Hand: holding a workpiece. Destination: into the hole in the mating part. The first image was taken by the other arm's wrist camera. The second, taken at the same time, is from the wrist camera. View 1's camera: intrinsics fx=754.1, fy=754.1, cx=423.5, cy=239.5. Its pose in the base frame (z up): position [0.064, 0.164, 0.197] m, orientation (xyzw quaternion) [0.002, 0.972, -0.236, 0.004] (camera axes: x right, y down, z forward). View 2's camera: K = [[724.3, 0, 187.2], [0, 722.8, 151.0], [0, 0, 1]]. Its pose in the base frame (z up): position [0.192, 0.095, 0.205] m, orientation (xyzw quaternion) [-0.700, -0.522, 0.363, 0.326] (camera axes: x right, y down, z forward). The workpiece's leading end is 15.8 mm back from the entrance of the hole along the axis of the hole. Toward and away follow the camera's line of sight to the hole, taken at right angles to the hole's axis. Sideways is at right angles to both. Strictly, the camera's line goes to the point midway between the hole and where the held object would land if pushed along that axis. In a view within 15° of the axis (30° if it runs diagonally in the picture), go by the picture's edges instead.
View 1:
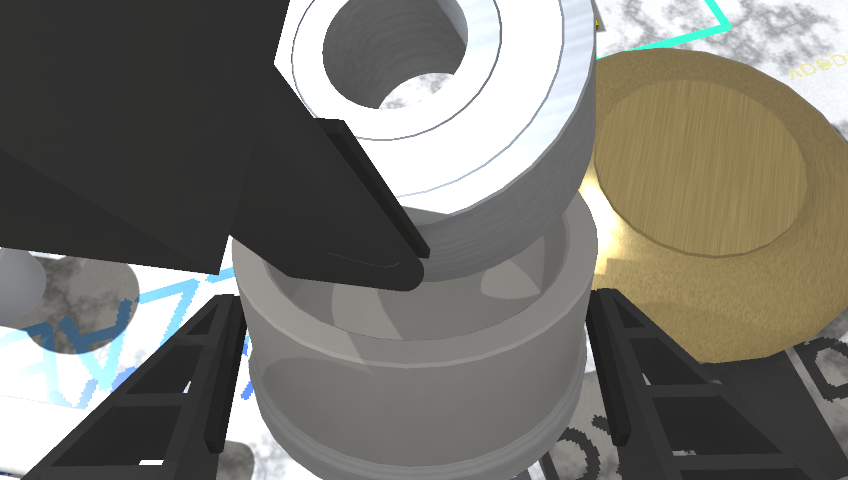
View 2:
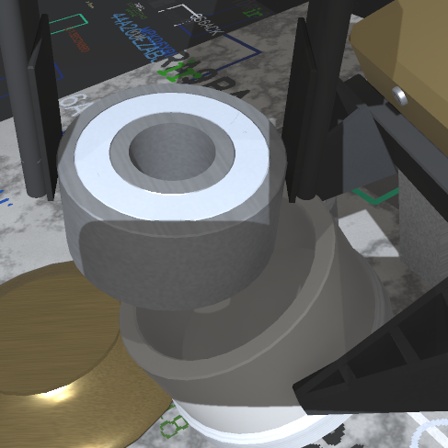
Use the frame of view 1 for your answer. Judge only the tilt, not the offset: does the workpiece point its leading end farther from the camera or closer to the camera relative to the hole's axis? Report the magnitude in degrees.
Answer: farther, 30 degrees
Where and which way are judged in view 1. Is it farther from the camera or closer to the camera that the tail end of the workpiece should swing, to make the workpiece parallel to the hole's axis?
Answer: farther
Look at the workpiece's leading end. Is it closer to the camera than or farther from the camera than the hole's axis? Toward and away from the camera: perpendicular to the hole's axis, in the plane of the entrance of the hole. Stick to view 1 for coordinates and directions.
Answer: farther
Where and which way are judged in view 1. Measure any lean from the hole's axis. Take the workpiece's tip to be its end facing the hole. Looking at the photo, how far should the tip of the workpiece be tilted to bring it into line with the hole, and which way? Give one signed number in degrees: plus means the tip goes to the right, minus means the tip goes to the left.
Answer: -12°
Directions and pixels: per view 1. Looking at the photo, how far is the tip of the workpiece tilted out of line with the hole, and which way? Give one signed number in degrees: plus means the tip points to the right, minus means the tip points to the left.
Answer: 12°
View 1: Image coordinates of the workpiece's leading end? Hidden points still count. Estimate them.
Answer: (431, 126)
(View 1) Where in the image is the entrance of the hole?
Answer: (414, 224)
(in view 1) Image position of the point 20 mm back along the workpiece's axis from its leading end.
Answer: (397, 51)
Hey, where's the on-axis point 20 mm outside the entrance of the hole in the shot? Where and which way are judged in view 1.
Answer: (412, 112)
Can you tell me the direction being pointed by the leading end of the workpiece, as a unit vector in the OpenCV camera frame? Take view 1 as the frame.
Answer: [0.21, 0.31, 0.93]
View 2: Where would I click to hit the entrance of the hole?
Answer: (220, 268)
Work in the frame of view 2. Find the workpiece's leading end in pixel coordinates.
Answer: (171, 224)
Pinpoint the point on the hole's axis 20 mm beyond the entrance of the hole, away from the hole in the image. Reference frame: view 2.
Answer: (174, 212)
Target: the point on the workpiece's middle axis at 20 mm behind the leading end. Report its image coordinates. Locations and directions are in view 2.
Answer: (172, 157)
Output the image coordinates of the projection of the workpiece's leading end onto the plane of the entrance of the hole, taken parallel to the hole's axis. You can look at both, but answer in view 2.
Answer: (207, 267)
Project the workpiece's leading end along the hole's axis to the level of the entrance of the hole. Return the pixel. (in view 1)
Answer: (431, 212)
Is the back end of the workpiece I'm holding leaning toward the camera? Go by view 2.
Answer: Yes.
